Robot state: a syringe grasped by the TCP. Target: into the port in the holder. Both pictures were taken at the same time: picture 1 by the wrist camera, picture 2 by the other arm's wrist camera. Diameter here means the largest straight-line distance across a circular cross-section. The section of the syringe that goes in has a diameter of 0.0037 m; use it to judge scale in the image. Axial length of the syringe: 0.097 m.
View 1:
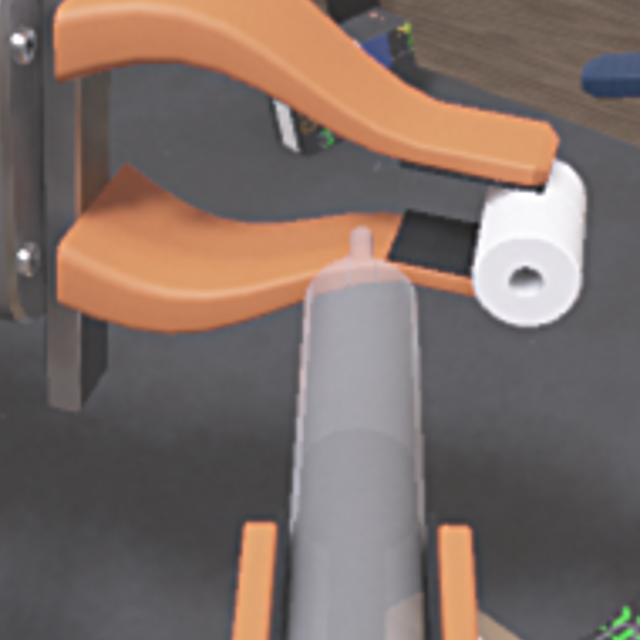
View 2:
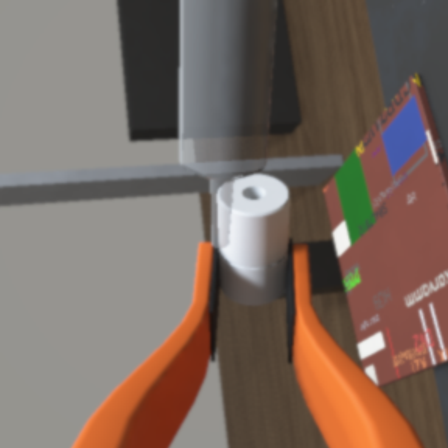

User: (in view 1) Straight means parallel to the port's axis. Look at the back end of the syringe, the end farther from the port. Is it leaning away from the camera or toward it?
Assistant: Away
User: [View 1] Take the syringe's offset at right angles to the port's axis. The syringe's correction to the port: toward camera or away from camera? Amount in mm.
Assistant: Away from camera, 4 mm.
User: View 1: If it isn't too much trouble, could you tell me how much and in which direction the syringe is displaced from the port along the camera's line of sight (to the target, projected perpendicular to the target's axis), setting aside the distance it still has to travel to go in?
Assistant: 4 mm toward the camera
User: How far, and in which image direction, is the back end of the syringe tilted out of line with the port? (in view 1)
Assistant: 9° to the right
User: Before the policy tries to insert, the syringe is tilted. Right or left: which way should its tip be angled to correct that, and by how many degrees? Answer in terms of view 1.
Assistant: Right, 9 degrees
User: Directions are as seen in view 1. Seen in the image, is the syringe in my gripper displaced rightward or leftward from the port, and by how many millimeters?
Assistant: Leftward, 22 mm
